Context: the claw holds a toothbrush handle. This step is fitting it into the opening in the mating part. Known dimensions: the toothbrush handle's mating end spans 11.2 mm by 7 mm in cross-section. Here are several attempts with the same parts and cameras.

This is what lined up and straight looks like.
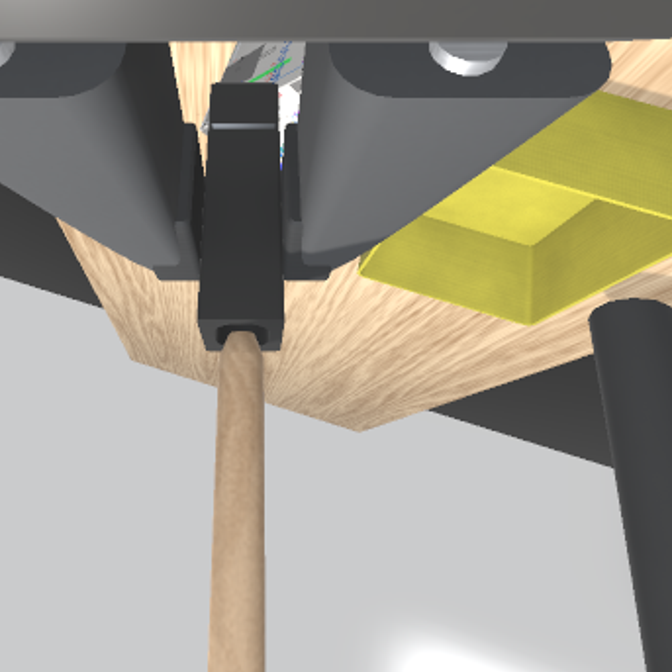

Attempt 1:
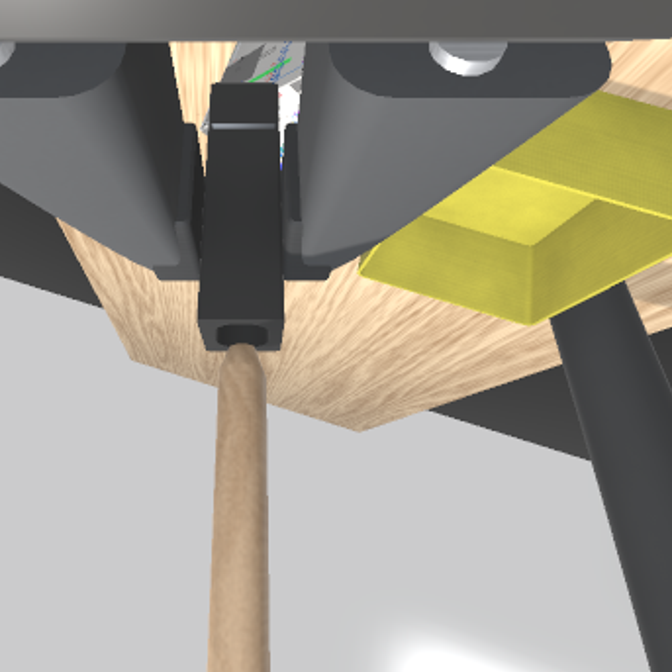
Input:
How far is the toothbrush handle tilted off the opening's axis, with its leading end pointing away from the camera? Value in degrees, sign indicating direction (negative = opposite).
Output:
5

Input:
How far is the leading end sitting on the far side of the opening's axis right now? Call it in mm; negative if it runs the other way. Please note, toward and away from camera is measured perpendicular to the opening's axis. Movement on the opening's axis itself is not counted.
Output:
2.8
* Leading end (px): x=243, y=351
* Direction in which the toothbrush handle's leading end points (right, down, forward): [0.00, -0.83, 0.55]

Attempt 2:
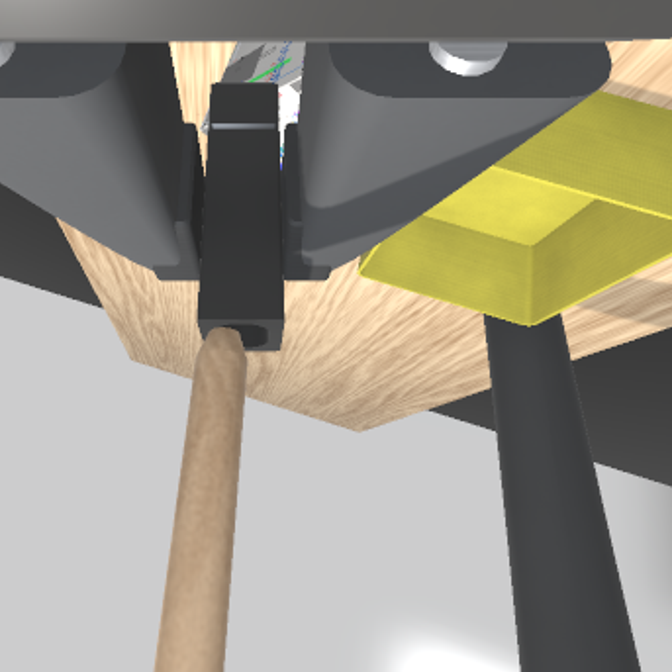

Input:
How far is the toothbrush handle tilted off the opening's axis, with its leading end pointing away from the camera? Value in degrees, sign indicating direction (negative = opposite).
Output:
5

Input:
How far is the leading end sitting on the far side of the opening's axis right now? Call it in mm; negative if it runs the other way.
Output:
-10.4
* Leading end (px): x=224, y=336
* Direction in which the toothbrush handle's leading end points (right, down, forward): [0.06, -0.83, 0.56]

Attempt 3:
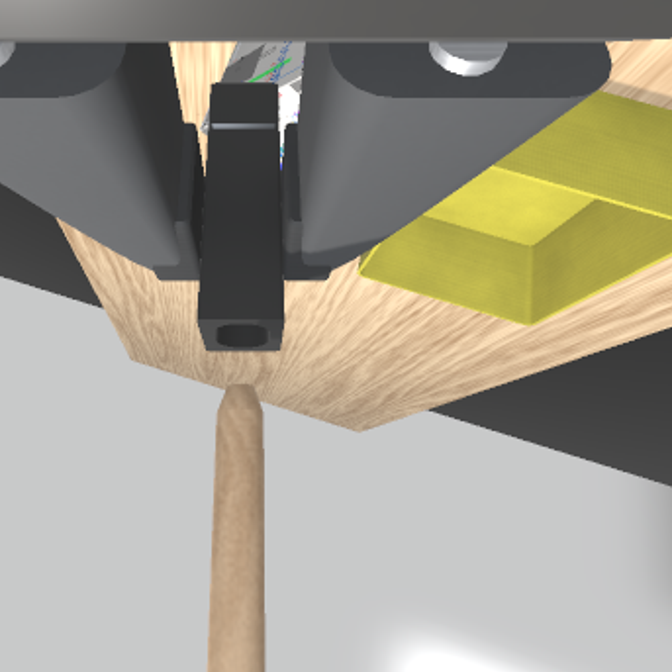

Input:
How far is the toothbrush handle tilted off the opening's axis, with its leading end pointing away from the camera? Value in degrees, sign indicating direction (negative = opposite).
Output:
0

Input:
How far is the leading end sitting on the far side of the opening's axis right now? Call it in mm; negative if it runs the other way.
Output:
0.0
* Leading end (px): x=240, y=388
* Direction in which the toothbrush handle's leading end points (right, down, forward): [0.00, -0.87, 0.49]

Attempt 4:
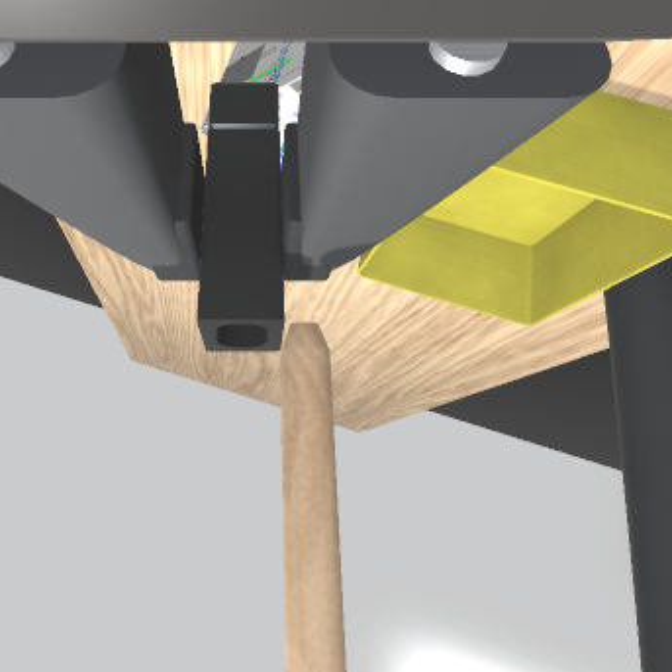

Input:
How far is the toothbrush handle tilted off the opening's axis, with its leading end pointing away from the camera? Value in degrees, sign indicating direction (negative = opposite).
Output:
-8

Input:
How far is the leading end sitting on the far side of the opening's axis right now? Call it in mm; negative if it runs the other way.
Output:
-6.9
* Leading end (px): x=303, y=326
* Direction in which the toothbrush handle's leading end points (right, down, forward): [0.00, -0.93, 0.36]
